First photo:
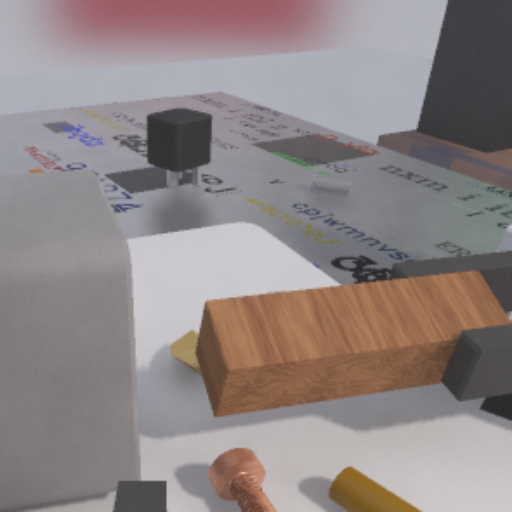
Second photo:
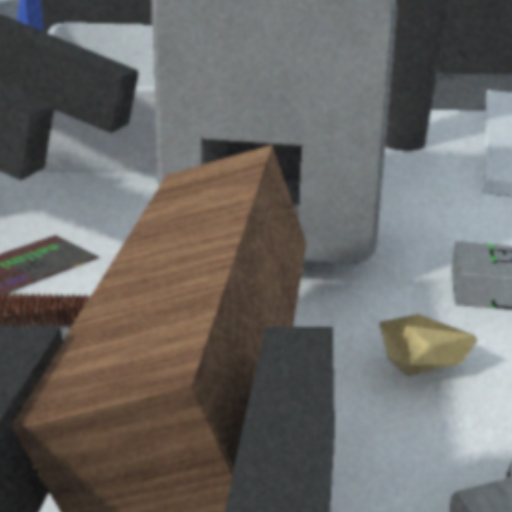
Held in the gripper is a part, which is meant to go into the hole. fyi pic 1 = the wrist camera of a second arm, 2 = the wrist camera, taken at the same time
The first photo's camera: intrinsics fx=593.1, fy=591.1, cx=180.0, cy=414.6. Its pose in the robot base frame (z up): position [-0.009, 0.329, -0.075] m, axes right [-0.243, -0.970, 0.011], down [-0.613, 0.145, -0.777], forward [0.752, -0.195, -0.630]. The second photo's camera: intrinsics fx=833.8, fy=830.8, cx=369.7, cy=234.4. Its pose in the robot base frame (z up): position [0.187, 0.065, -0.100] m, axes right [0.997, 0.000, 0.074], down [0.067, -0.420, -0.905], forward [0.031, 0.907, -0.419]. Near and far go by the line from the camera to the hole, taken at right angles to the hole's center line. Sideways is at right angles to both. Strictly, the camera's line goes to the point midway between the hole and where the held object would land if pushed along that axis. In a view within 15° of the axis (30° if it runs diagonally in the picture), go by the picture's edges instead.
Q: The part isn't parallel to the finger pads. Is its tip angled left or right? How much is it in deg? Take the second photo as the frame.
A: 0.0°
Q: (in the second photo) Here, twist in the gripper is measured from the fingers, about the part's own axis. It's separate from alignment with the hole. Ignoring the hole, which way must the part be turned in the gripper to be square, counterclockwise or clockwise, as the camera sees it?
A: It must be turned clockwise in the gripper.
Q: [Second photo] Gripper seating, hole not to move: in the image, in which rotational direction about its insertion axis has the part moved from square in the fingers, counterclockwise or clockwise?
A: Counterclockwise
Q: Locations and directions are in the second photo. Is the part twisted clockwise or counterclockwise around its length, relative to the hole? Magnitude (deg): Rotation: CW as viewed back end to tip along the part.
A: counterclockwise, 20.5°
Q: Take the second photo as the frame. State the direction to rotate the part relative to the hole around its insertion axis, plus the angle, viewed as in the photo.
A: clockwise, 20.5°
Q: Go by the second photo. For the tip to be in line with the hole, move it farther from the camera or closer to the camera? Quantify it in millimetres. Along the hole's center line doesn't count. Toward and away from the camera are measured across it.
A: farther, 6 mm
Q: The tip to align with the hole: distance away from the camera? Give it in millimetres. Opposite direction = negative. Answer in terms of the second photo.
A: 6
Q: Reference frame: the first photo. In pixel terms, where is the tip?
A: (209, 360)
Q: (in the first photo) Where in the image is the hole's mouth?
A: (124, 387)
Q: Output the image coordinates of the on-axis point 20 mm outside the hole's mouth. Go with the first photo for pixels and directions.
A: (179, 380)
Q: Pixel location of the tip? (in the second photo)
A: (238, 208)
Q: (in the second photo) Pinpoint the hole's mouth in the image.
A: (251, 189)
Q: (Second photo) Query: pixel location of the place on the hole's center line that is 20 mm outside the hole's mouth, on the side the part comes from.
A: (242, 214)
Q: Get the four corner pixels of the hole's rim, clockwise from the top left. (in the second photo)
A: (202, 139), (302, 146), (298, 236), (203, 229)
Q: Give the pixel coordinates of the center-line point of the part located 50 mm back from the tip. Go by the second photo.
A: (205, 297)
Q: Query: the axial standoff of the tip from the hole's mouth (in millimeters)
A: 31 mm
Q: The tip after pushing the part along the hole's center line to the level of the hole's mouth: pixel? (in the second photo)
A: (252, 169)
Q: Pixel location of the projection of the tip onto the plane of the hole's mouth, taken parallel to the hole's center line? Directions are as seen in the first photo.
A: (123, 372)
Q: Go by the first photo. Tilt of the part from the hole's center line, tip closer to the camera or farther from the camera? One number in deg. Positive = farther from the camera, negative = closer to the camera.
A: 0.0
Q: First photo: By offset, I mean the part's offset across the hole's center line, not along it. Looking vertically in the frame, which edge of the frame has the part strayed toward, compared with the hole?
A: The top edge
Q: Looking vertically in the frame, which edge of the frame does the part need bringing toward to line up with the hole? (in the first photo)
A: The bottom edge
